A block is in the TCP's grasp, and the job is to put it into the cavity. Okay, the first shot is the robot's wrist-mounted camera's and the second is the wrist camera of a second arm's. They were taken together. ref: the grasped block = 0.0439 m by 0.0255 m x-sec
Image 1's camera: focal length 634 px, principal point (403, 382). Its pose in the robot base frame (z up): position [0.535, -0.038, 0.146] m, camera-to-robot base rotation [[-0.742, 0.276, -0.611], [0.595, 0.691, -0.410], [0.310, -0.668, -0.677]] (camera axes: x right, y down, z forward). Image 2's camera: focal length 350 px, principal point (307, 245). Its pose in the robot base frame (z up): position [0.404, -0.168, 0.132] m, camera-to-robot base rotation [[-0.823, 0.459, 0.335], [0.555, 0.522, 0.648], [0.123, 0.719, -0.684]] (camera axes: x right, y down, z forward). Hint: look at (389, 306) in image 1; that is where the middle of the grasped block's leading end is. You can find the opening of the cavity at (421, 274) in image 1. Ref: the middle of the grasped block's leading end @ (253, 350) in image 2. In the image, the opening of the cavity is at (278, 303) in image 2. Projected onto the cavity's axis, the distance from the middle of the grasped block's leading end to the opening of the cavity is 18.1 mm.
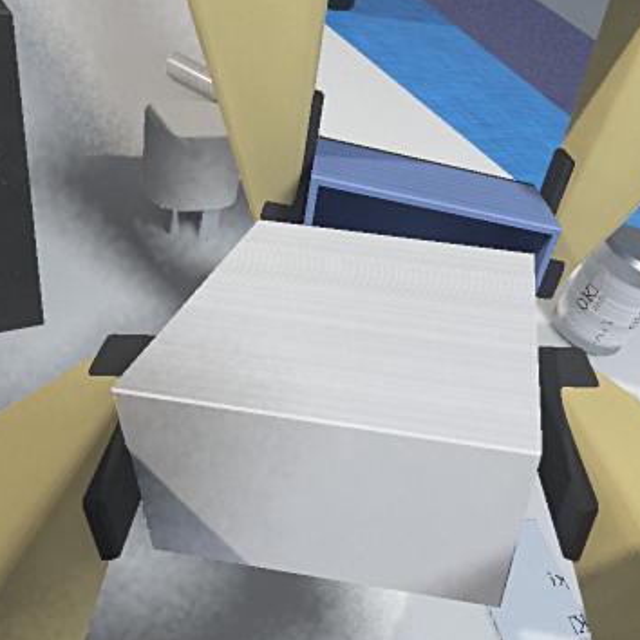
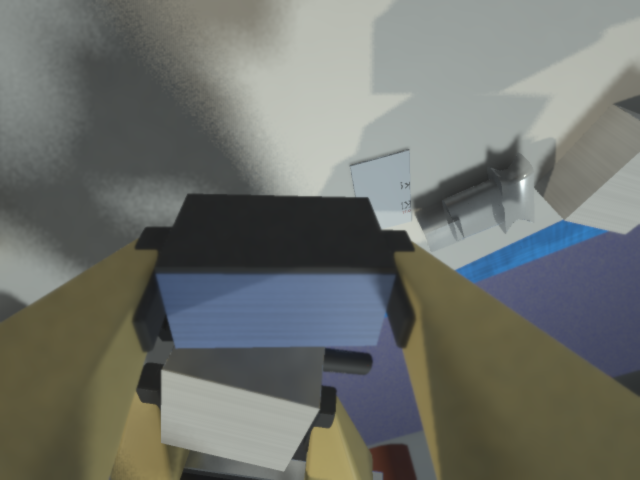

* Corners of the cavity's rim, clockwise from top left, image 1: (318, 184), (553, 234), (507, 349), (297, 312)
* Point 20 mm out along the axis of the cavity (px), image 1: (431, 328)
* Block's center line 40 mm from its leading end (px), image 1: (334, 469)
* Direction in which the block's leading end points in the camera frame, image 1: [0.15, -0.58, 0.80]
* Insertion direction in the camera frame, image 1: [-0.06, -0.59, 0.80]
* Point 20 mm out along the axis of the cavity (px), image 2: (278, 349)
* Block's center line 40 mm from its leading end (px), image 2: (235, 413)
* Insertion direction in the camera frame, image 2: [0.06, -0.80, -0.59]
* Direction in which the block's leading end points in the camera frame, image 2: [0.25, -0.76, -0.60]
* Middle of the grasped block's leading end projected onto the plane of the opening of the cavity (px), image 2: (250, 307)
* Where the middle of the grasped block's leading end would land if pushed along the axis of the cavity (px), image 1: (386, 260)
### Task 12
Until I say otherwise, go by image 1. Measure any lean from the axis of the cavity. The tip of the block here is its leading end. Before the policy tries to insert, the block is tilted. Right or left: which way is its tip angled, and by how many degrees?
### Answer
Right, 12 degrees
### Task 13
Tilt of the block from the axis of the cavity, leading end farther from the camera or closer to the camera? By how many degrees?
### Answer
Farther, 2°
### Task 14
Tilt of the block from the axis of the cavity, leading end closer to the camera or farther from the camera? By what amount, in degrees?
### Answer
Farther, 2°
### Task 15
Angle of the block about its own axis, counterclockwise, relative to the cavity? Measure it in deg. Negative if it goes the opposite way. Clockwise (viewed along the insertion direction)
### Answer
10
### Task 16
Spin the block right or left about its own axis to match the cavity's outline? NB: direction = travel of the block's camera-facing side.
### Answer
Right
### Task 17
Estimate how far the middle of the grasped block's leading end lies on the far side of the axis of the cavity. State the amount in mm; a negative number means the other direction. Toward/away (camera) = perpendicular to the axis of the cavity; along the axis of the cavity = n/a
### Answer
-4.1
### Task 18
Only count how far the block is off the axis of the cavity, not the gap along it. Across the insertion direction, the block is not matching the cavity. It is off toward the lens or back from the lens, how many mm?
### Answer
Toward the lens, 4.1 mm.
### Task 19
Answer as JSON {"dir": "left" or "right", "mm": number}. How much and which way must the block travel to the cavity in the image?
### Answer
{"dir": "right", "mm": 6.5}
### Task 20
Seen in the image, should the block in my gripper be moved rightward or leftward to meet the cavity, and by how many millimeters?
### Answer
Rightward, 6.5 mm
